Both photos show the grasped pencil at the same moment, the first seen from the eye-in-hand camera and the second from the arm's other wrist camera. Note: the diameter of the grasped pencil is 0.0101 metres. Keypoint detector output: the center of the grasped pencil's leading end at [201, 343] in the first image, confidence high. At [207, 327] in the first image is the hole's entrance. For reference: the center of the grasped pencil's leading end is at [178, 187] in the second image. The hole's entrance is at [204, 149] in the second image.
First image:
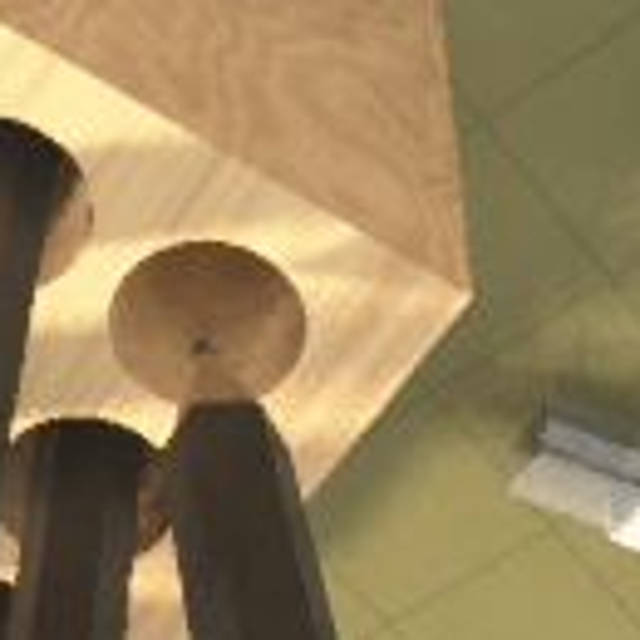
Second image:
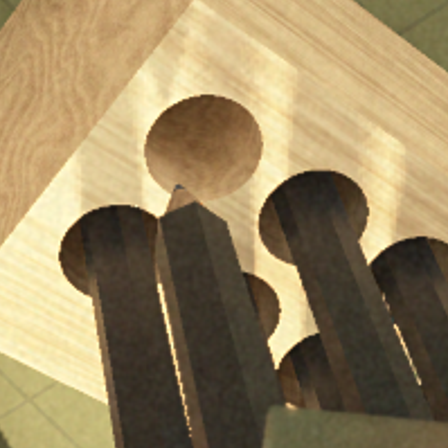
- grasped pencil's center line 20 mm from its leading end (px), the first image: [229, 475]
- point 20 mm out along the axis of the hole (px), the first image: [199, 460]
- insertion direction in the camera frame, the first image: [0.00, -0.62, 0.79]
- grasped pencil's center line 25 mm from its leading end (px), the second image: [197, 265]
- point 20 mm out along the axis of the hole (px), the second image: [226, 222]
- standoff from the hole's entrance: 11 mm
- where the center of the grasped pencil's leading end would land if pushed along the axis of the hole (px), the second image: [168, 148]
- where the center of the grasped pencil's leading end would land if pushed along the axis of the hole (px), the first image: [205, 275]
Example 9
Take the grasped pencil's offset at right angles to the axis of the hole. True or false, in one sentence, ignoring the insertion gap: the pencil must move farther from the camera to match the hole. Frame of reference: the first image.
True, it must move farther from the camera.
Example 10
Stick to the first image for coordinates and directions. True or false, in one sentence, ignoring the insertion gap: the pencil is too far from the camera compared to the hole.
False, it is not too far from the camera.
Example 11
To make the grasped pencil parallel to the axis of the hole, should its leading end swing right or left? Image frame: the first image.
right
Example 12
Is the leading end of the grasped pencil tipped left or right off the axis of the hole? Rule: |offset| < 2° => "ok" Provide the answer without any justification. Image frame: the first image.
left
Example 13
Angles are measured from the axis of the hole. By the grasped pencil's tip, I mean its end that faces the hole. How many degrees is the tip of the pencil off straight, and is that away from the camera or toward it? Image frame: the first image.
3°, away from the camera
